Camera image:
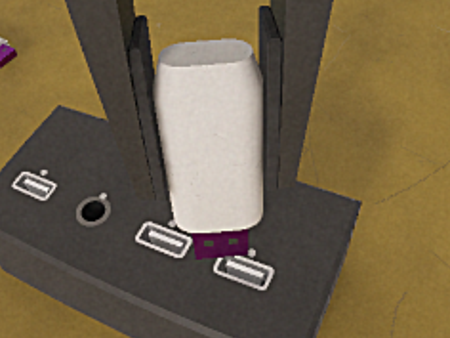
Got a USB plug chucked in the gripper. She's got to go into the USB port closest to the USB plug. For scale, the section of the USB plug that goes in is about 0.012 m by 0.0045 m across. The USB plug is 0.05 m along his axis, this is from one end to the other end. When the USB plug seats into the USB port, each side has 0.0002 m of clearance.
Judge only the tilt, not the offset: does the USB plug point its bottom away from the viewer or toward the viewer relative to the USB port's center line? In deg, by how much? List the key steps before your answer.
Bottom at (221, 250)
50 mm back along its center line: (205, 54)
If it were straight, that would be at (205, 75)
The difference has a component of 22.5 px away from the viewer
At about 3.94 px/mm, that's 22.5 / 3.94 = 5.7 mm
Its rear end leans asin(5.7 / 50) = 7° that way, so its bottom points toward the viewer
Final answer: Toward, 7°
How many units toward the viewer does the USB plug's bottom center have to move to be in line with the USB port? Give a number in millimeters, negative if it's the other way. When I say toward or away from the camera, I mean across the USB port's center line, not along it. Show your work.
Bottom at (221, 250), USB port at (243, 270)
Gap along the axis ≈ 11.3 mm
Pushed straight in, it lands at (224, 273)
Its miss has a component of 2.2 px toward the viewer
Scale that way ≈ 3.56 px/mm
Offset = 2.2 / 3.56 = 0.6 mm
Final answer: -0.6
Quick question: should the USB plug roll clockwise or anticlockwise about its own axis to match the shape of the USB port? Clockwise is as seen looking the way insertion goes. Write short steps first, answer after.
Across its bottom, its midline runs from (195, 252) to (248, 247)
Matched to the USB port, that would run from (198, 242) to (246, 258)
So it's rolled about 29° anticlockwise
Final answer: Clockwise
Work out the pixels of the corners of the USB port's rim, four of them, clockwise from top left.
(224, 253), (270, 270), (263, 287), (216, 269)
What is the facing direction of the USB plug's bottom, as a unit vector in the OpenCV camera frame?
[0.01, 0.72, 0.69]
